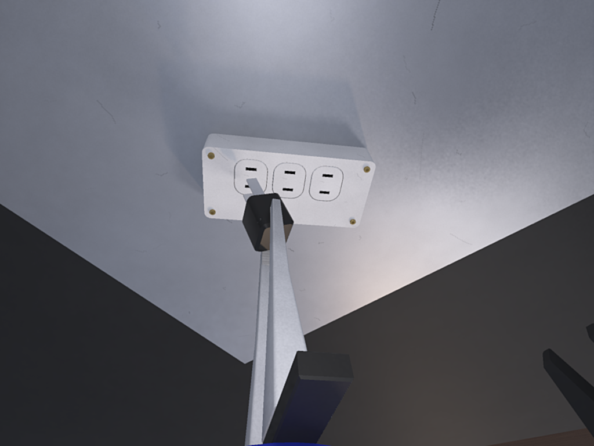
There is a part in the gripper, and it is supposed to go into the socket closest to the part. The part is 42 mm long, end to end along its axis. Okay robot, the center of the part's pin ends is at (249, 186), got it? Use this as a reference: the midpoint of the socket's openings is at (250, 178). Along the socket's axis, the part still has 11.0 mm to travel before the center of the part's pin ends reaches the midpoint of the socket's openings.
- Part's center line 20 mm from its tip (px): (260, 209)
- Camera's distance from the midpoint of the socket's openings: 22.6 cm
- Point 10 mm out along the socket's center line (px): (249, 185)
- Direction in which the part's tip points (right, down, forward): [-0.41, -0.73, 0.54]
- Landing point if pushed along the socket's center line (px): (250, 178)
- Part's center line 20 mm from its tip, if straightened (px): (247, 204)

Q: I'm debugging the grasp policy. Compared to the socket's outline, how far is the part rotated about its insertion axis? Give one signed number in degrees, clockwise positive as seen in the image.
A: 6°

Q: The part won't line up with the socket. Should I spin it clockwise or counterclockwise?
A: Spin it 6° counterclockwise.

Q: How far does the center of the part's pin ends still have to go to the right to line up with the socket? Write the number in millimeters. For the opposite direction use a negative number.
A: 0.3

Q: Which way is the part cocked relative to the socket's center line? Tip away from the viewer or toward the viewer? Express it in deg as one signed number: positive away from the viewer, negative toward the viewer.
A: -13

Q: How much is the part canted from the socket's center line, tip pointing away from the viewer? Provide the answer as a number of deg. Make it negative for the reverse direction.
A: -13
